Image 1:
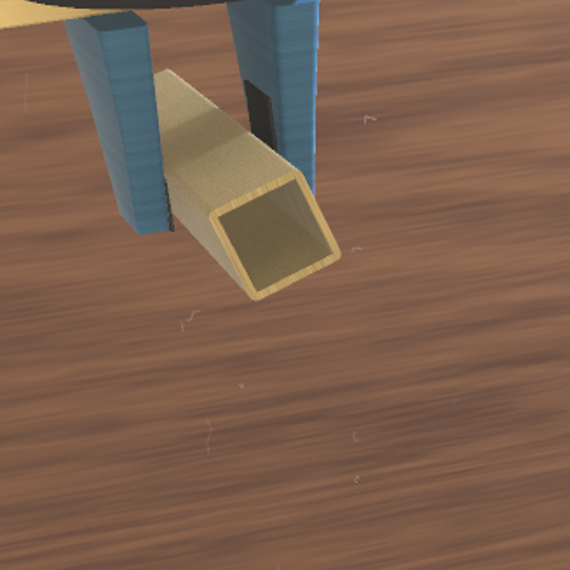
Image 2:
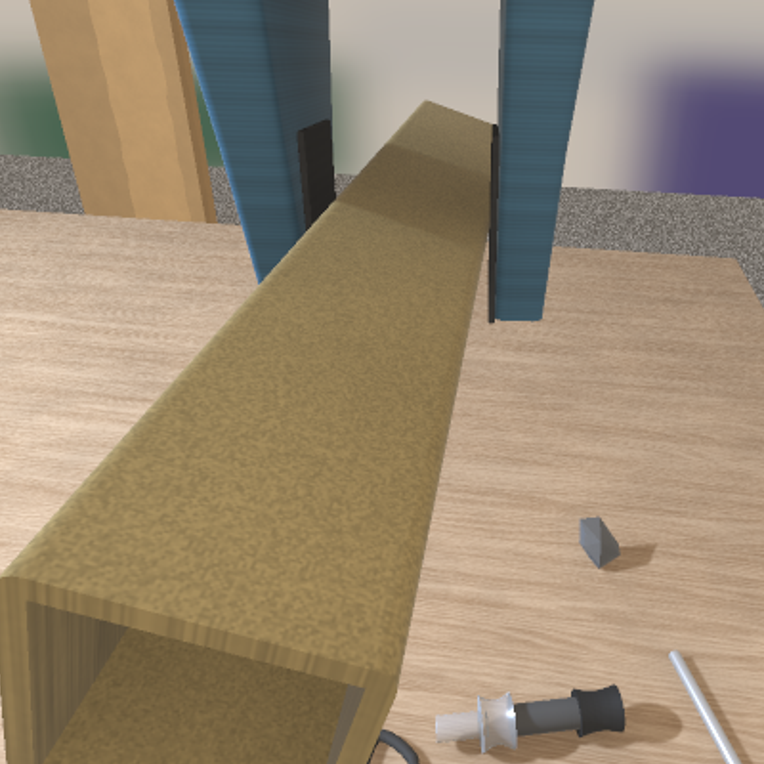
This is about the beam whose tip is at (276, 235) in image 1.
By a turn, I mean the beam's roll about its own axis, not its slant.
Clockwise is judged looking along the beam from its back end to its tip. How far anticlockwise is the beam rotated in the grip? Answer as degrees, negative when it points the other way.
-17
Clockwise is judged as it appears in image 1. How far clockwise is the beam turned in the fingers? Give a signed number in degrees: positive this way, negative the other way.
-17
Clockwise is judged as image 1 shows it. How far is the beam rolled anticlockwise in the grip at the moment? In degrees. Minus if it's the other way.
17
